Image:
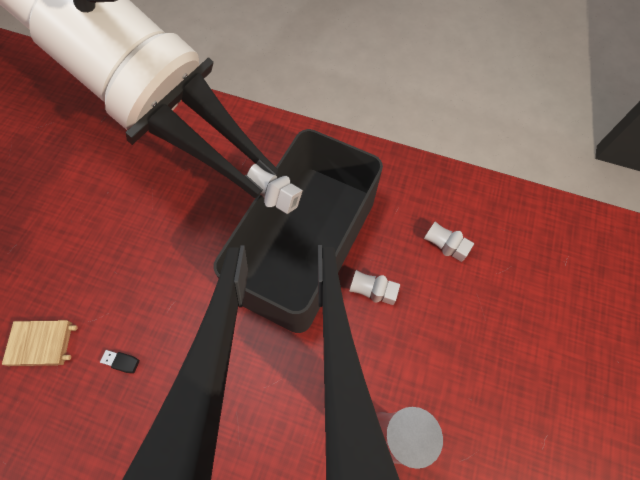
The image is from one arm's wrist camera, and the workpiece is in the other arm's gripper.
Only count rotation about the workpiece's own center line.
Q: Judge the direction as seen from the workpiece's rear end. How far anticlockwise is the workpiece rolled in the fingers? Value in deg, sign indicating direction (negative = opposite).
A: 31.4
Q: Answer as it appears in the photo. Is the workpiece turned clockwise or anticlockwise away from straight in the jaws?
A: Clockwise
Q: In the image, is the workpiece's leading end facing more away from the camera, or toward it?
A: Toward
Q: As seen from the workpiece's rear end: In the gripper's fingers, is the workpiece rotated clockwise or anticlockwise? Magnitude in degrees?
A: 31.4° anticlockwise
